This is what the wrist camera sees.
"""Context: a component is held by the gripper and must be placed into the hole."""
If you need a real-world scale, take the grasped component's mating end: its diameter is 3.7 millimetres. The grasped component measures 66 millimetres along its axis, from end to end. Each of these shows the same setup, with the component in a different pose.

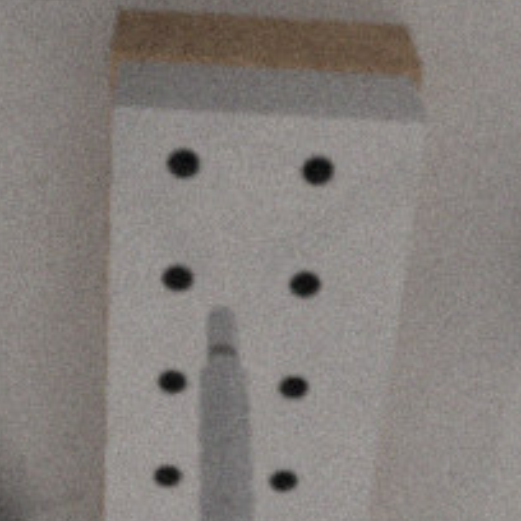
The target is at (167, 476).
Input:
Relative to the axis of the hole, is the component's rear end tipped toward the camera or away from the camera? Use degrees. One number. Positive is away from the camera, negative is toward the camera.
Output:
-0.8

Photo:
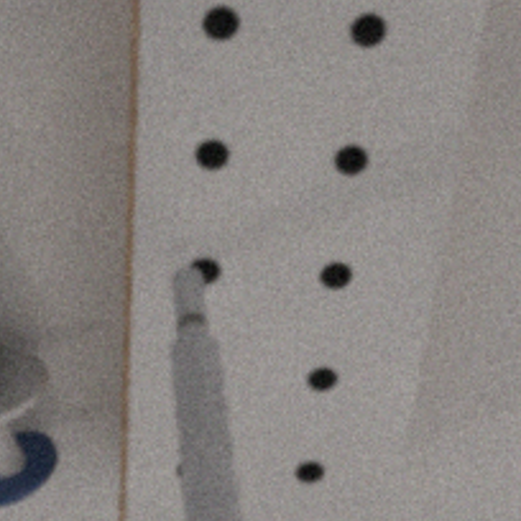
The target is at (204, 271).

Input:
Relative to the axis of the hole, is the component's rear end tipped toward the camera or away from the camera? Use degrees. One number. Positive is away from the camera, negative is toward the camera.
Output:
4.8

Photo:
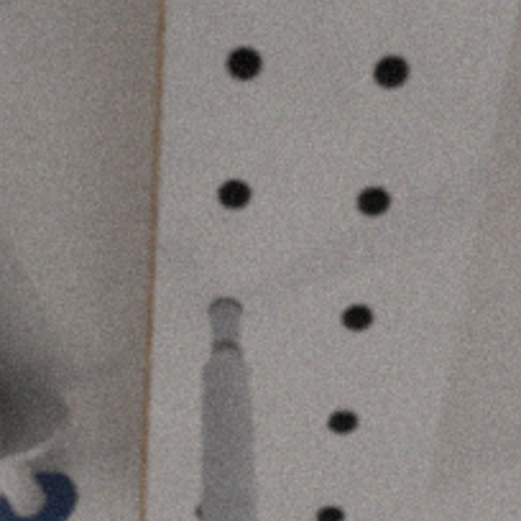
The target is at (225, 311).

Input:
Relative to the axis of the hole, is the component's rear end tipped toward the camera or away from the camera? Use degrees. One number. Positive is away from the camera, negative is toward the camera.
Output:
-0.1

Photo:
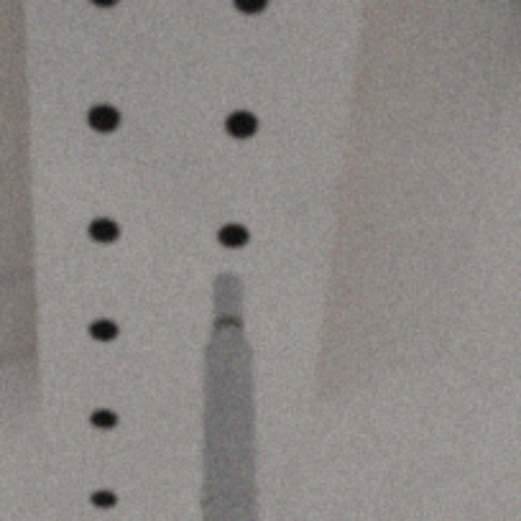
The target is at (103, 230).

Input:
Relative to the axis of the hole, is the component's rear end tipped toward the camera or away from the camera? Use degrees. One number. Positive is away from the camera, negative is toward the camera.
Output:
0.0
